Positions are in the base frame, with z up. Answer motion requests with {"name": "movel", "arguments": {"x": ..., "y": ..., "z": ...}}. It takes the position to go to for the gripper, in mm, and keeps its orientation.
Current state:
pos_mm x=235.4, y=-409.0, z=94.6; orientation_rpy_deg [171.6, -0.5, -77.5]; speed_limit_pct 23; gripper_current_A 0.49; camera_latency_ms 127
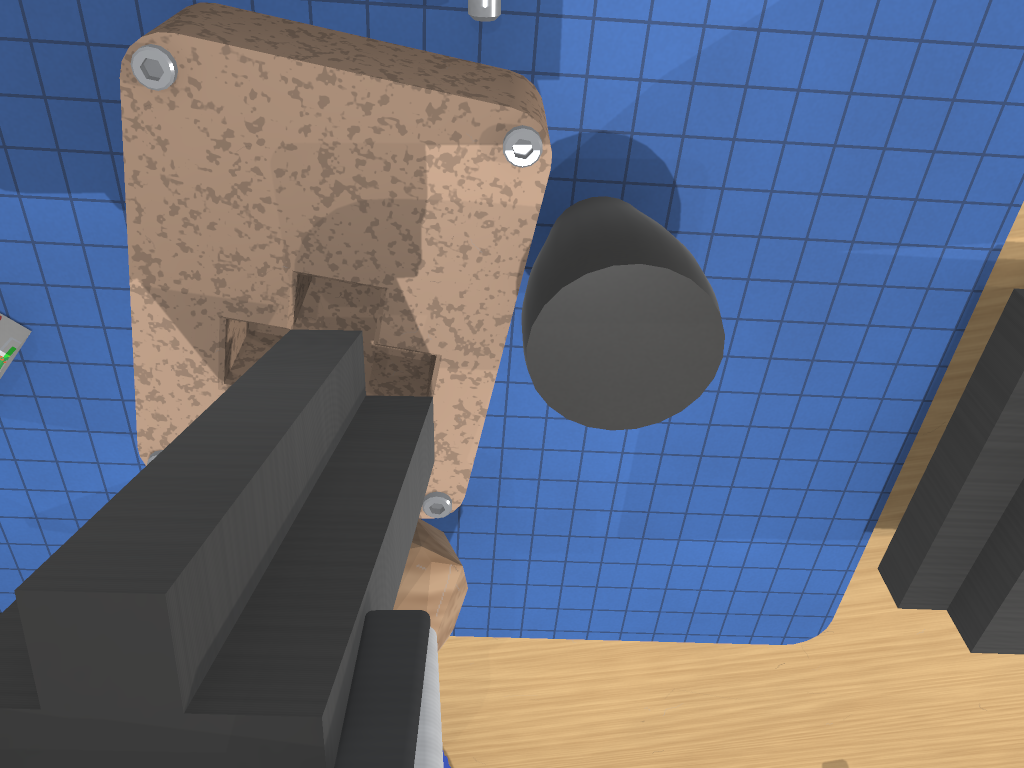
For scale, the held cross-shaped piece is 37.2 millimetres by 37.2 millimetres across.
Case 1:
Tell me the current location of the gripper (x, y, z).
x=235.4, y=-409.0, z=94.6
